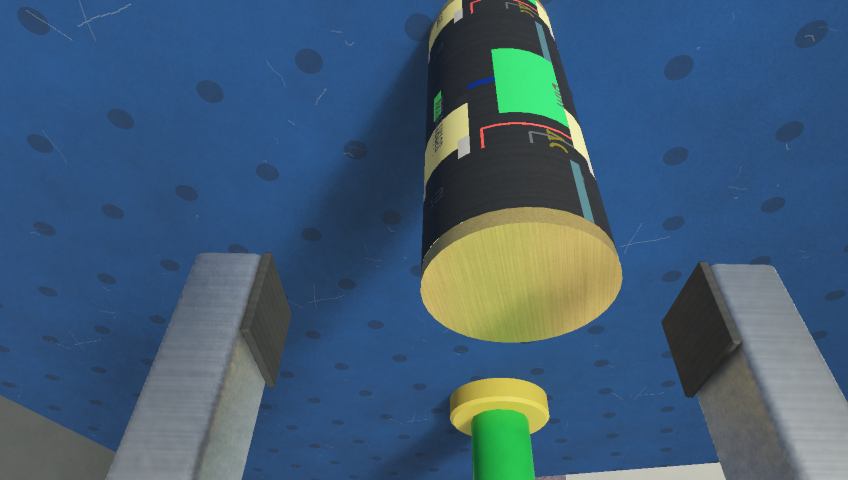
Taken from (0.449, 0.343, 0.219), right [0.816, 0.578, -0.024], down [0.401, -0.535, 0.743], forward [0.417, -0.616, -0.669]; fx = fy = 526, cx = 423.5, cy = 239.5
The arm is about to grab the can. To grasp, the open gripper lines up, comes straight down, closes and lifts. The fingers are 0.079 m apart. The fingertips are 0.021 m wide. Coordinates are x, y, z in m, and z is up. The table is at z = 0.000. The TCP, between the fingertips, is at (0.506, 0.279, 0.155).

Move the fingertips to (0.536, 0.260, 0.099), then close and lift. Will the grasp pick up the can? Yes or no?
Yes

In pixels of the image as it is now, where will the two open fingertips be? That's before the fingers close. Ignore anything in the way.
(380, 207) and (629, 212)
